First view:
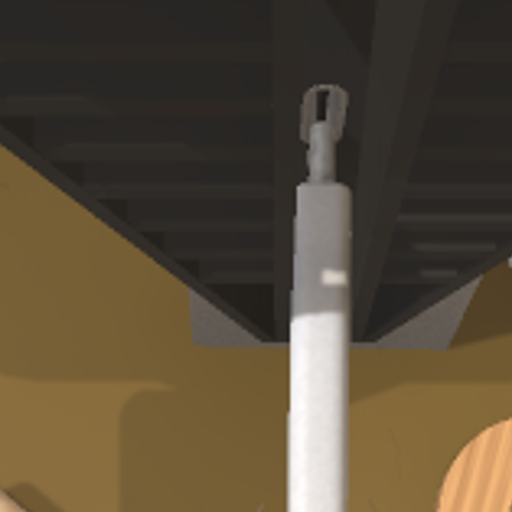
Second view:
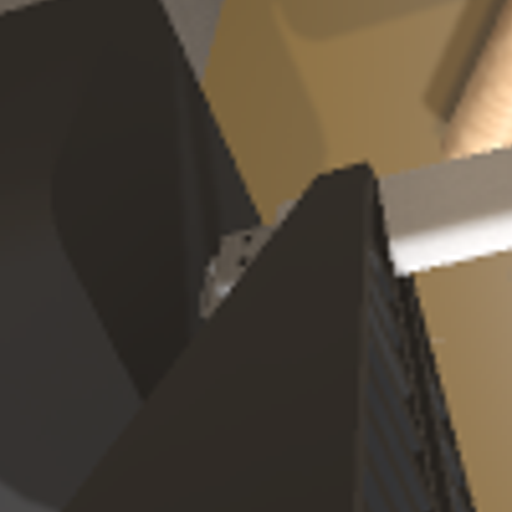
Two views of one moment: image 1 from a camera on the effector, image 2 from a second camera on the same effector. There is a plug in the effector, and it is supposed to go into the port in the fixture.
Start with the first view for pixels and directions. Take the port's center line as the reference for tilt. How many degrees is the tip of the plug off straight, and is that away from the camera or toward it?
2°, away from the camera
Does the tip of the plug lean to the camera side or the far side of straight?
It leans to the far side, by 2°.
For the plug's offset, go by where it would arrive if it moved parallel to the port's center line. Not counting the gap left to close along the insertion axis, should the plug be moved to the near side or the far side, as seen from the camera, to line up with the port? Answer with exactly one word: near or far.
near
